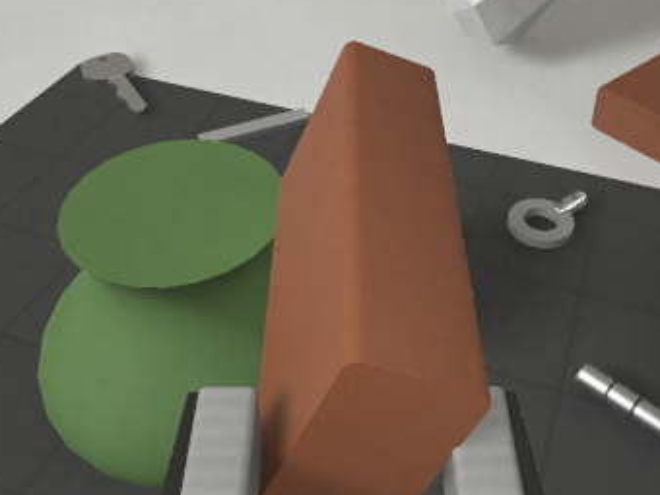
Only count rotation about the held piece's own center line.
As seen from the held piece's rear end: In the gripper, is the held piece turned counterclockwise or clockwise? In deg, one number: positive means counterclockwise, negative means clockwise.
-22.7
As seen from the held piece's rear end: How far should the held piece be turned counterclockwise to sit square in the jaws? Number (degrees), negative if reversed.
22.7
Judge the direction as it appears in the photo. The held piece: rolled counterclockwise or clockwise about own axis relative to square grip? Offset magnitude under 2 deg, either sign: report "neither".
Clockwise
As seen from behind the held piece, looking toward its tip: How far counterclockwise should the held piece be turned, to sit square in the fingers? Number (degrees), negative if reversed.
22.7
